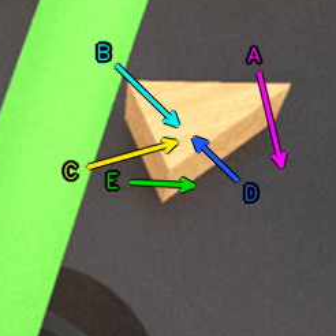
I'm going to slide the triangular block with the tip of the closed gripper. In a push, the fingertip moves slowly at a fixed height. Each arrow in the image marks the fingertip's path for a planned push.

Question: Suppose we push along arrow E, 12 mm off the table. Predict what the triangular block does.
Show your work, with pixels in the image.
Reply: The push goes from [131, 182] to [192, 185].
In the image, it goes mostly right.
The center of mass is at [192, 127]. Projected to the push's height, it's at [190, 134].
The push's line passes below the center of mass.
Pushing right, below the center of mass, turns it counterclockwise.
Answer: It slides, and turns counterclockwise by about 25° (seen from above).
